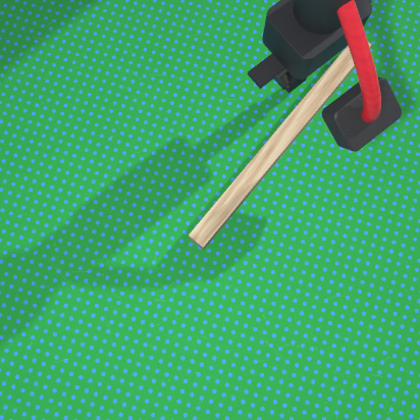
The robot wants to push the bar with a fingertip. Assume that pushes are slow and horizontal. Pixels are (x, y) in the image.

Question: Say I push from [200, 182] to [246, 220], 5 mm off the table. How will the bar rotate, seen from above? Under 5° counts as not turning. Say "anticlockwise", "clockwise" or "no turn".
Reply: anticlockwise
